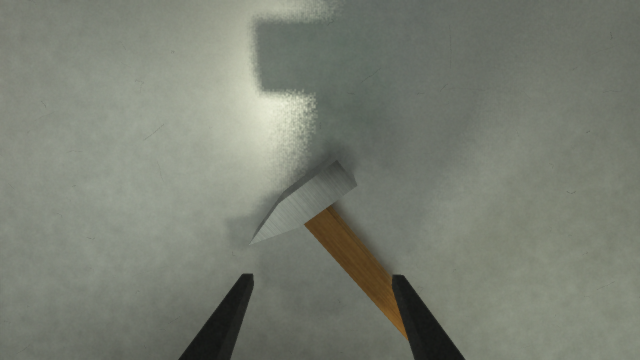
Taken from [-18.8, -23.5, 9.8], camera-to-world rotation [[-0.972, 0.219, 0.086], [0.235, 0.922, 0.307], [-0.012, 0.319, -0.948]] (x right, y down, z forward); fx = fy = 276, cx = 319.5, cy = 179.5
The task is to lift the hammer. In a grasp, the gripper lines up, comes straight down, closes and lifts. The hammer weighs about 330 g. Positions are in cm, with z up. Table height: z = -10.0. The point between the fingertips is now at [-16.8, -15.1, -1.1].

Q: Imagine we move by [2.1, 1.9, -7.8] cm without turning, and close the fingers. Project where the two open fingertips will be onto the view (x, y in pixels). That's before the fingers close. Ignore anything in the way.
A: [259, 237] and [344, 237]

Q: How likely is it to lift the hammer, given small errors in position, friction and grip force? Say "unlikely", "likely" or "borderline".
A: unlikely
